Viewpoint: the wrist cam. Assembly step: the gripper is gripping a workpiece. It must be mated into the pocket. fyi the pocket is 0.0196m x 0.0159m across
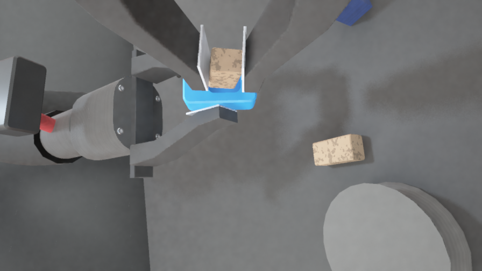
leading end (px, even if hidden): (222,78)
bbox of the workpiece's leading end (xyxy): [209, 68, 234, 88]
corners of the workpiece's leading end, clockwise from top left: (209,68), (234,70), (234,88), (209,86)
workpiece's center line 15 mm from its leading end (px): (224,70)
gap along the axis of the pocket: 10.1 mm
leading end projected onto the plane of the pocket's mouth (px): (222,84)
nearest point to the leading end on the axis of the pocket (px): (223,73)
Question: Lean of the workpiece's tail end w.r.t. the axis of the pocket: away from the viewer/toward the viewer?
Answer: toward
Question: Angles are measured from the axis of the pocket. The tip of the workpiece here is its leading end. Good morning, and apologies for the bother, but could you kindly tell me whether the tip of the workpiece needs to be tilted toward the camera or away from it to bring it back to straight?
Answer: Toward
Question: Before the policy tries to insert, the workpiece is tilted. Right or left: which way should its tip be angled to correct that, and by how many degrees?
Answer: Right, 6.3 degrees
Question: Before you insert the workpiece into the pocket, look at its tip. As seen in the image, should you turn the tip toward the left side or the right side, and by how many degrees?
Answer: The right side, 6.3 degrees
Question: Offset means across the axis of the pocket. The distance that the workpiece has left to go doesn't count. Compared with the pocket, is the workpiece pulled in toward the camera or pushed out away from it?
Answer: Pulled in
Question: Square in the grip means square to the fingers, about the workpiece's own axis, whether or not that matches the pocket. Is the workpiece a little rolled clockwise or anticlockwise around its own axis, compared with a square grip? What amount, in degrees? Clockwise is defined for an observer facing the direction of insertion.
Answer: 1.0° anticlockwise
